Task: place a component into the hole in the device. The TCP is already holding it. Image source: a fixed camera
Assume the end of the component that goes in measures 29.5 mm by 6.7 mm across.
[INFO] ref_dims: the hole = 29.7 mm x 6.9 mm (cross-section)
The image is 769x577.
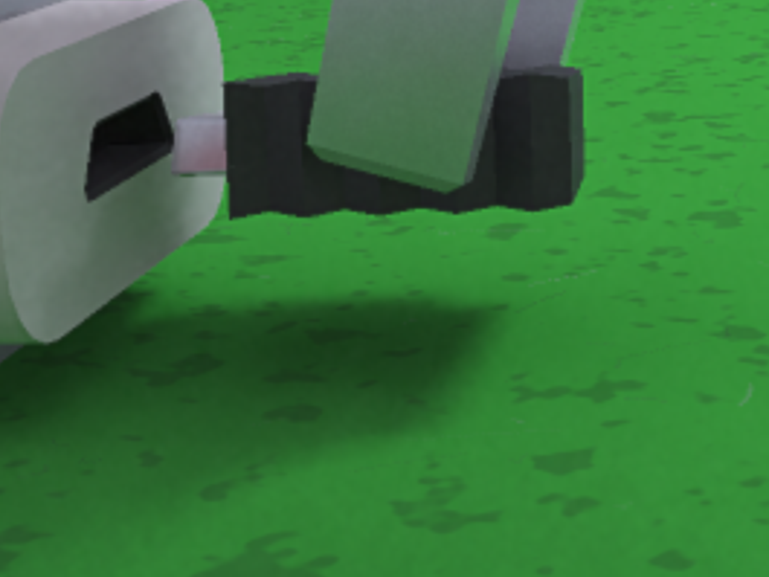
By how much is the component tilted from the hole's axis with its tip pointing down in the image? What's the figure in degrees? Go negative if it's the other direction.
+1
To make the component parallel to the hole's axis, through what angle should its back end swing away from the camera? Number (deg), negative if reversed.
-5
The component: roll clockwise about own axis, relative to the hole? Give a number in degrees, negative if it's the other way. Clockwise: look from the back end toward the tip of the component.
+8
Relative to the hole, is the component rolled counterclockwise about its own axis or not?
no
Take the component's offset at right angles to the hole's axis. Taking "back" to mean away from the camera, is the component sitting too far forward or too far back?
too far back
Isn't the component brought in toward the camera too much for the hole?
No
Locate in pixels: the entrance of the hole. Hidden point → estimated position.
(130, 141)
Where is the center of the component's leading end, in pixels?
(197, 140)
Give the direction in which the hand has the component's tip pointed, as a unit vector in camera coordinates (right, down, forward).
[-1.00, 0.02, 0.05]
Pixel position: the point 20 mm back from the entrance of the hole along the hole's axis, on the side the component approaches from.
(289, 140)
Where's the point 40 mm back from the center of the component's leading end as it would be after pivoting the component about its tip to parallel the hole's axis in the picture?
(517, 139)
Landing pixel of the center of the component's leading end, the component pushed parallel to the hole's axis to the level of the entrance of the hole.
(139, 141)
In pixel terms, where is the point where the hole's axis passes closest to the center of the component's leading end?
(189, 140)
